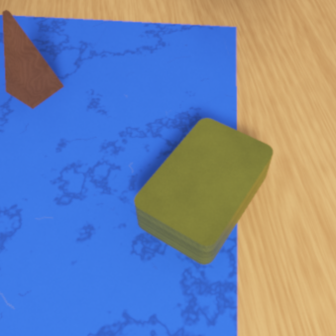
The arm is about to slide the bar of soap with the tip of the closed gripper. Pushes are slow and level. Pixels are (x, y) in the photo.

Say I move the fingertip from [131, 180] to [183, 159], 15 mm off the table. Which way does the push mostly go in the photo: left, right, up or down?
right

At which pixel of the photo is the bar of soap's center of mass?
[205, 185]

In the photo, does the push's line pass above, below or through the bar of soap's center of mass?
Above it

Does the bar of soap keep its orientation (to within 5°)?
No
